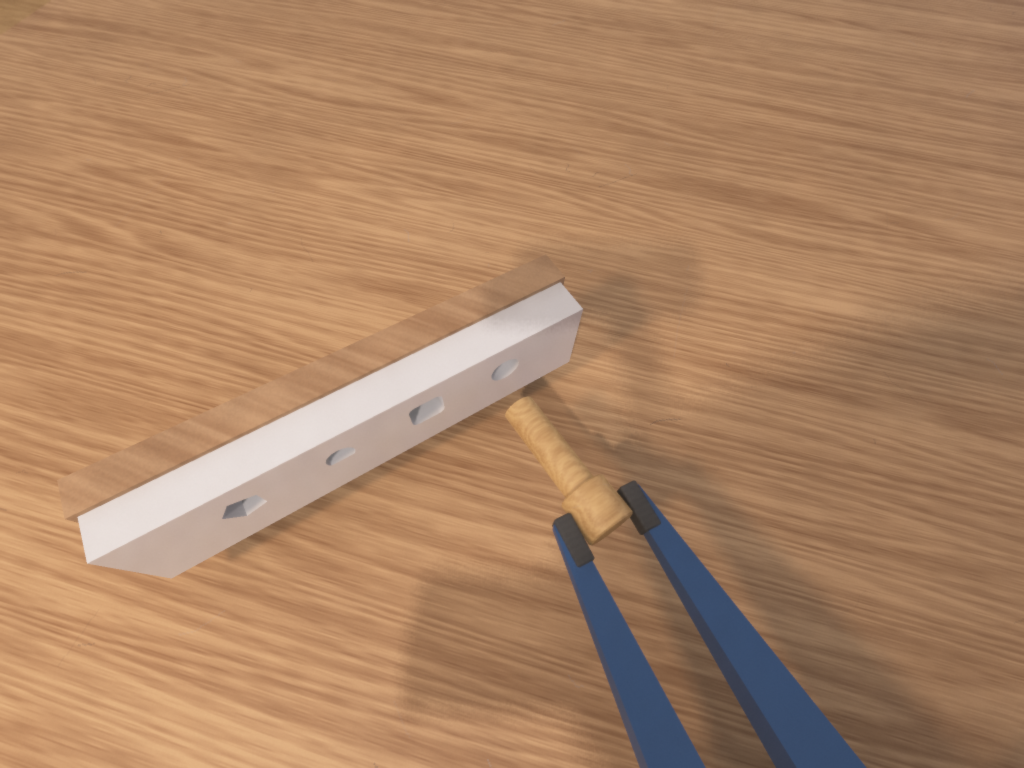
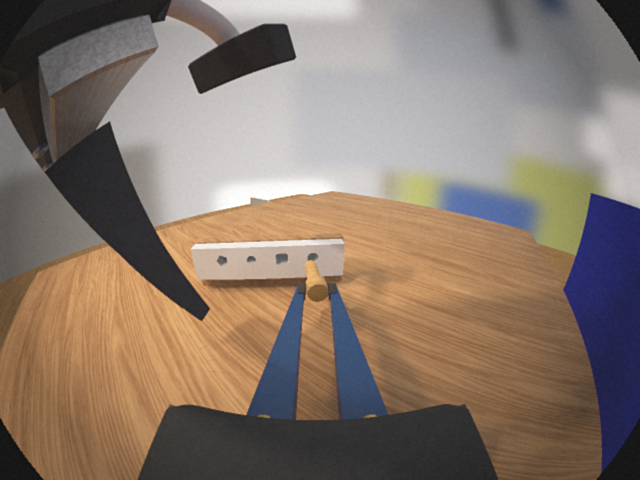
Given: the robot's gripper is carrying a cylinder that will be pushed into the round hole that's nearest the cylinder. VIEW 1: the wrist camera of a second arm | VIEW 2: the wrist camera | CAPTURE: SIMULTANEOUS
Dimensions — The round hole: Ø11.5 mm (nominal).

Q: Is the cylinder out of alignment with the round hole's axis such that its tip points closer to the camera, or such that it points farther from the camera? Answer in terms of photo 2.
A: Farther
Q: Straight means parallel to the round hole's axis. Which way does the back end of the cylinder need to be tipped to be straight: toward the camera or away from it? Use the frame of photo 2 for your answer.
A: The back end needs to be tipped away from the camera.
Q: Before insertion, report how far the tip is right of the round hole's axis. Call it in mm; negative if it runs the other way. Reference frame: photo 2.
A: -3.7
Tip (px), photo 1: [518, 407]
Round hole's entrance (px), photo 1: [505, 369]
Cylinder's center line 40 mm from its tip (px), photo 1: [591, 502]
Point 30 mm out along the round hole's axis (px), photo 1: [552, 437]
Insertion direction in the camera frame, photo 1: [-0.53, -0.76, 0.38]
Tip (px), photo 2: [310, 265]
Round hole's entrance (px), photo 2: [312, 258]
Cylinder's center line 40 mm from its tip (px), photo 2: [316, 286]
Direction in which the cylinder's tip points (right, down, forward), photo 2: [-0.15, -0.31, 0.94]
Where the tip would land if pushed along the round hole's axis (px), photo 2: [309, 259]
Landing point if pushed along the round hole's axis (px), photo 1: [496, 375]
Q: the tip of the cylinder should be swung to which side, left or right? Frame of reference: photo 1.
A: right
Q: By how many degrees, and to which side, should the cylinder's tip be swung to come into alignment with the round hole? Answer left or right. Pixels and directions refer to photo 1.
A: 3 degrees, right
